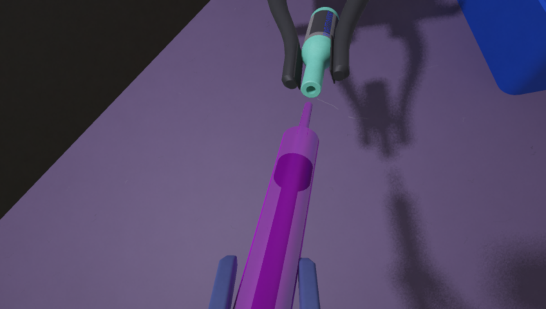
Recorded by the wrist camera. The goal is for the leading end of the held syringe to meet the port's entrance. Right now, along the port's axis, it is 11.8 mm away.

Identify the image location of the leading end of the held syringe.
(308, 104)

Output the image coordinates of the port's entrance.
(310, 90)

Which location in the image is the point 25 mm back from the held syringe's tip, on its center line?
(299, 147)

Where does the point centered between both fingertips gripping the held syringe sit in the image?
(267, 262)

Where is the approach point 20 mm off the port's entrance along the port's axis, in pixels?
(304, 120)

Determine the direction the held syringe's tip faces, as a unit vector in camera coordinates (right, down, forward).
[0.21, -0.70, 0.68]

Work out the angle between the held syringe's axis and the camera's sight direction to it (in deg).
36

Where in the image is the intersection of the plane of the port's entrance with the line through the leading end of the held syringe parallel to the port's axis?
(312, 87)

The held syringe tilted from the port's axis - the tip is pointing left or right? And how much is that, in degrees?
1° right

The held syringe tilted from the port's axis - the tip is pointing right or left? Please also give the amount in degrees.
1° right

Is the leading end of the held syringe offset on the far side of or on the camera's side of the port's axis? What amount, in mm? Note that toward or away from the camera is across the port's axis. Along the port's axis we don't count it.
1 mm to the camera's side

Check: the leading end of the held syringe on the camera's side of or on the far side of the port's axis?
camera's side

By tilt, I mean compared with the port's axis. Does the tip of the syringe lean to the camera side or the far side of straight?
It leans to the far side, by 3°.

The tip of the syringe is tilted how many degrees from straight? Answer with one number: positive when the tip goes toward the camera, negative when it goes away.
-3°
